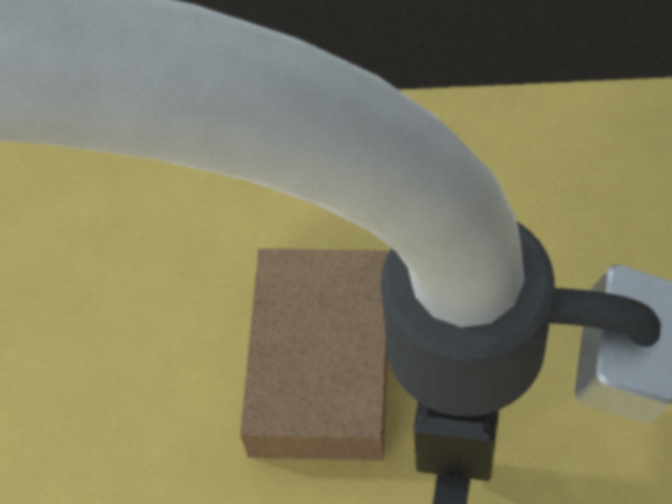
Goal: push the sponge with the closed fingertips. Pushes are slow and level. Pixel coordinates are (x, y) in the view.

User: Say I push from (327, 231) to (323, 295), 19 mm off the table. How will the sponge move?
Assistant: It slides along with almost no turn.

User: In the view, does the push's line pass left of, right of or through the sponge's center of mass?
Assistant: Through it

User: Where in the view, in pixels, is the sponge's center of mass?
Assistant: (319, 352)
